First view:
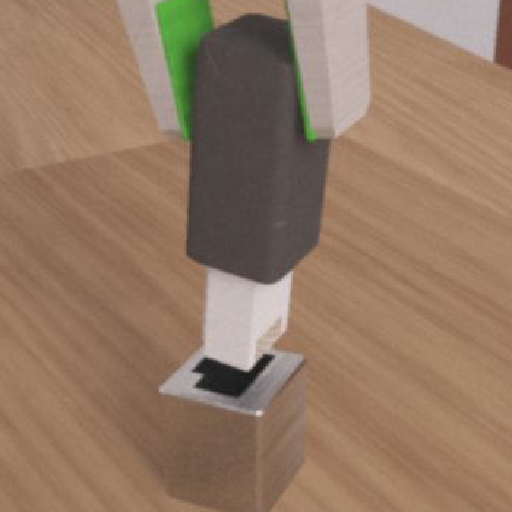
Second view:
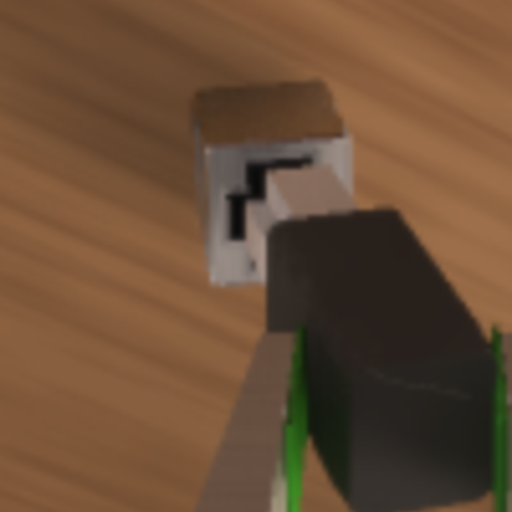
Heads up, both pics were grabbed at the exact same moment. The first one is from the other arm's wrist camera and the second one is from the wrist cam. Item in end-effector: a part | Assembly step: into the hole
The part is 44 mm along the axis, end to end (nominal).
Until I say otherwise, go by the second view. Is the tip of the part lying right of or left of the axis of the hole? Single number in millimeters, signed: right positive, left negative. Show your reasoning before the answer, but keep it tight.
Tip at (298, 218), hole at (281, 212)
Gap along the axis ≈ 4.4 mm
Pushed straight in, it lands at (292, 202)
Its miss has a component of 13.6 px right
Scale that way ≈ 9.51 px/mm
Offset = 13.6 / 9.51 = 1.4 mm
Final answer: 1.4
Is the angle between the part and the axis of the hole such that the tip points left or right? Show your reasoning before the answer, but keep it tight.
Tip at (298, 218)
30 mm back along its center line: (376, 354)
If it were straight, that would be at (342, 351)
The difference has a component of 32.0 px right
At about 11.42 px/mm, that's 32.0 / 11.42 = 2.8 mm
Its back end leans asin(2.8 / 30) = 5° that way, so its tip points left
Final answer: left
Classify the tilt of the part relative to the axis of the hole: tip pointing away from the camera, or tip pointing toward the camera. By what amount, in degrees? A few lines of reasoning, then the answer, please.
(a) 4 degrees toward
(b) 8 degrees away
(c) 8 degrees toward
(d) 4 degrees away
If it were straight, the part would be seen about 24° from end-on
It's seen about 28° from end-on
Its back end leans 28 - 24 = 4° away from the camera, so its tip points toward the camera
Final answer: a
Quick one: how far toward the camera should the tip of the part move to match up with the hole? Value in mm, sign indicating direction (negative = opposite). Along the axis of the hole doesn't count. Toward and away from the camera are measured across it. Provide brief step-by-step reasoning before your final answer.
The second view: tip at (298, 218), hole at (281, 212)
The first view: tip at (245, 343), hole at (235, 371)
Let g be the gap along the axis, d the offset away from the second view's camera, and s the offset to the right in the second view
s ≈ 1.4 mm
In the second view it looks 1.2 mm out along the axis: 0.4 g + 0.92 d - 0.01 s = 1.2
In the first view it looks 3.8 mm out along the axis: 0.84 g - 0.53 d - 0.12 s = 3.8
Solving: g = 4.4 mm, d = -0.6 mm
Final answer: -0.6
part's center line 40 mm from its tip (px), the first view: (268, 71)
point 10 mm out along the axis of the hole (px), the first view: (234, 309)
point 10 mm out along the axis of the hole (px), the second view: (293, 250)
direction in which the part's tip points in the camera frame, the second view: [-0.32, -0.28, 0.90]
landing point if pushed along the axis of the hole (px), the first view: (246, 370)
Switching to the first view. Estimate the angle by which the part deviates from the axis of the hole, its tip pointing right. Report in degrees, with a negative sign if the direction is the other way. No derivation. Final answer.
-5
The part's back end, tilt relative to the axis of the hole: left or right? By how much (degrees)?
right, 5 degrees
